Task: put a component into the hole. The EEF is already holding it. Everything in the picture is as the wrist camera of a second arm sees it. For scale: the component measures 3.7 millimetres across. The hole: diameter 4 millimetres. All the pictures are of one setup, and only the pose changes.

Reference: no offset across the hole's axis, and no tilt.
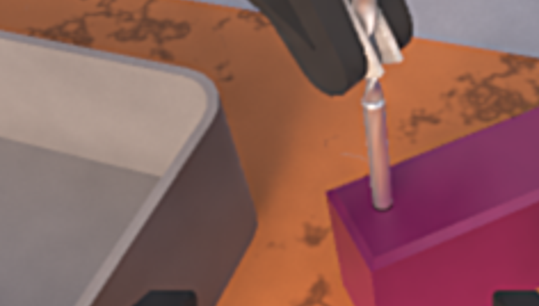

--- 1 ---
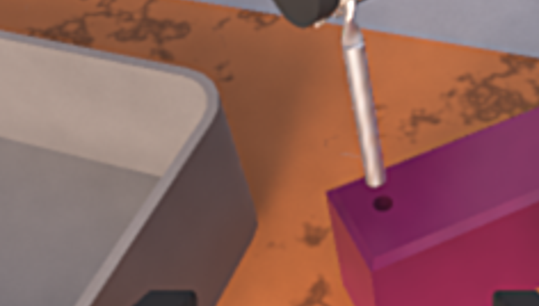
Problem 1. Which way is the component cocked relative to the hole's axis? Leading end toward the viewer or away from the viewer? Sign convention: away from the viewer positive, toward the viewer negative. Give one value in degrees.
-17.8
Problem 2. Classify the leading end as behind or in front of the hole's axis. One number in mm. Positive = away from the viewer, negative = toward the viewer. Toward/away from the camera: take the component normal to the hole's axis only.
-0.8
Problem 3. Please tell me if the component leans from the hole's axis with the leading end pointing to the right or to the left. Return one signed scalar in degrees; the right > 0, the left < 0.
3.3

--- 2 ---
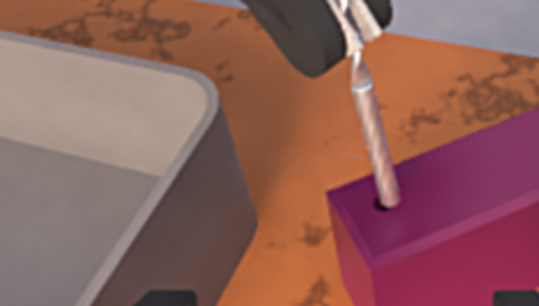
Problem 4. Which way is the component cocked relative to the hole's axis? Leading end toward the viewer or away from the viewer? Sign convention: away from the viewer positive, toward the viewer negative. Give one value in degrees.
-7.9
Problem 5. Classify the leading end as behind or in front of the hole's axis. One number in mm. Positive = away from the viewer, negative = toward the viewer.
-1.6
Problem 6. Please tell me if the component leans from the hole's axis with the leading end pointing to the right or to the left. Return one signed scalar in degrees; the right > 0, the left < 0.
7.0

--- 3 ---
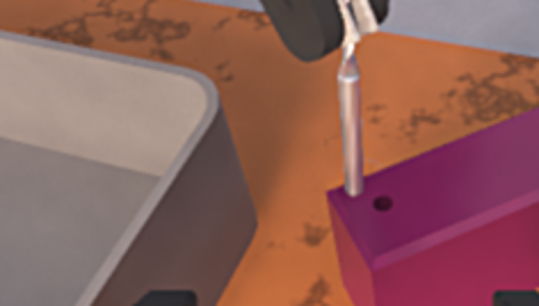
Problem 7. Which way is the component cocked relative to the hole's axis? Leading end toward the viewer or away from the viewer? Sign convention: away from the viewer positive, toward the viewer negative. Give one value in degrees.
-6.6
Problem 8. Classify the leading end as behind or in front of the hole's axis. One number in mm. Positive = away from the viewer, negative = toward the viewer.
3.9
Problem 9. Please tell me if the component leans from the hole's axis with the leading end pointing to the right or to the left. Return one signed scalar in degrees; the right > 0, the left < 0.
-3.5

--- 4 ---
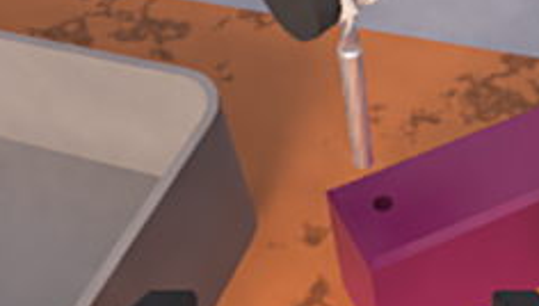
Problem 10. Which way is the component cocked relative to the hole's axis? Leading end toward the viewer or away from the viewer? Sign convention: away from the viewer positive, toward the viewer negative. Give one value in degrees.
0.0
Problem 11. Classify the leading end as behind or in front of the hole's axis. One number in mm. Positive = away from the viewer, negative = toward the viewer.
3.0
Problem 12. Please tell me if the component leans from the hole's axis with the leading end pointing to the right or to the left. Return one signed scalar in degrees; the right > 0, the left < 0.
0.0

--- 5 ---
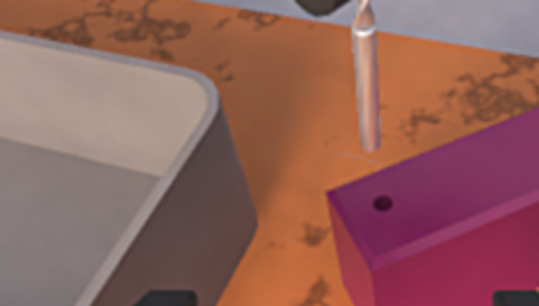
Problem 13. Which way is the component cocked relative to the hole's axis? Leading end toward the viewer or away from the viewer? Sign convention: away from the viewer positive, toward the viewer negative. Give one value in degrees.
1.6
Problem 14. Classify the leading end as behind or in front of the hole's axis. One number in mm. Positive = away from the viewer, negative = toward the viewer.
2.7
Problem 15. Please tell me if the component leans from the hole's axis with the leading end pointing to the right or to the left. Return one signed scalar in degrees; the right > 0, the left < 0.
-1.8

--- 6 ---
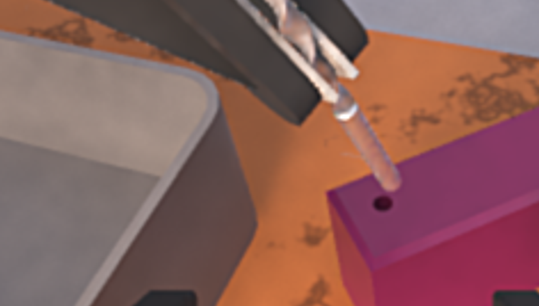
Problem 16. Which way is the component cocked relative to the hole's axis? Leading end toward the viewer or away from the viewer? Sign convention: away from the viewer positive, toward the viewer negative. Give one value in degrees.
14.4
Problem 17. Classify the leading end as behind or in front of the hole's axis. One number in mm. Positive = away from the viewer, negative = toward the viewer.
-3.9
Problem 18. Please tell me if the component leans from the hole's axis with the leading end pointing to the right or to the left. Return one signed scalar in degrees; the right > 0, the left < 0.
13.6

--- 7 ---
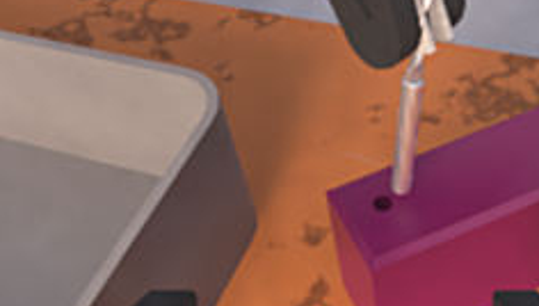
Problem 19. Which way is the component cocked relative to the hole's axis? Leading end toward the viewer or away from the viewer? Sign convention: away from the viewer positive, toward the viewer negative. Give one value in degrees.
-0.9
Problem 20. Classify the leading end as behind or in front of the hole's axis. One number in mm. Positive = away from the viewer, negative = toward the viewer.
1.2
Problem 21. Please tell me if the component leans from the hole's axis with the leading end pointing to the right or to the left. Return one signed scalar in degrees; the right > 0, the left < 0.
-6.9
